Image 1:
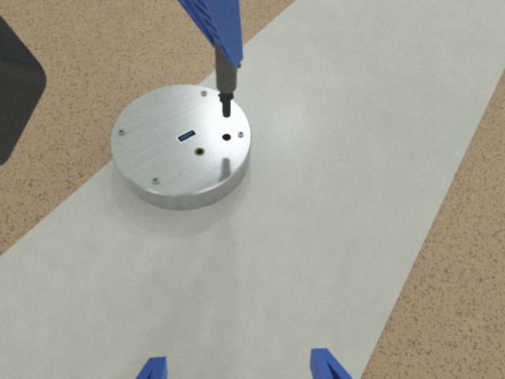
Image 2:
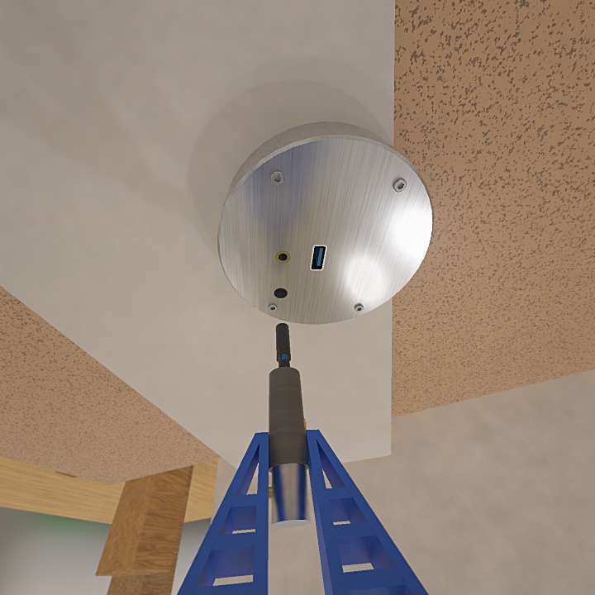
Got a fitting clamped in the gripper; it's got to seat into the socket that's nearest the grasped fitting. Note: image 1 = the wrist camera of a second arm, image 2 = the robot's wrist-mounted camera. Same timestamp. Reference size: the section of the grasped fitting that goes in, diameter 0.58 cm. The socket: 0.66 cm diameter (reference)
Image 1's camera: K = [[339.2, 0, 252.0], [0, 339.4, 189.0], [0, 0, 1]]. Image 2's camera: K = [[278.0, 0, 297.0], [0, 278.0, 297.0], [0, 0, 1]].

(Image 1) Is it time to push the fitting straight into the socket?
Yes. It's lined up and straight, so guide it straight in.
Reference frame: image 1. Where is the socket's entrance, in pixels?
(226, 137)
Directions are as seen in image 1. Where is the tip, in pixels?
(226, 114)
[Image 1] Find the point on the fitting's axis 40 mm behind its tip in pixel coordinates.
(226, 63)
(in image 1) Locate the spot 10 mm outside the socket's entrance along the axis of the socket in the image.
(226, 127)
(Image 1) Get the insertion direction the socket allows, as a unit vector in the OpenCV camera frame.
[-0.06, 0.49, 0.87]
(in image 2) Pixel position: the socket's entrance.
(280, 293)
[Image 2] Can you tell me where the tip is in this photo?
(282, 327)
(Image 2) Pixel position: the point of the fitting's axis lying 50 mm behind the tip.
(287, 448)
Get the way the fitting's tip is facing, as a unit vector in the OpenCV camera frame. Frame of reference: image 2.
[-0.07, -0.68, 0.73]
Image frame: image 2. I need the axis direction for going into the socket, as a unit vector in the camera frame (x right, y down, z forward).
[-0.07, -0.68, 0.73]
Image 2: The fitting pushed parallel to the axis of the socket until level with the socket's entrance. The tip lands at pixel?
(280, 293)
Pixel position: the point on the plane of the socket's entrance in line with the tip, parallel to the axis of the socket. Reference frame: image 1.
(226, 137)
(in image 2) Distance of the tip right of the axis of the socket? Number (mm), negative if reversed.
0.0
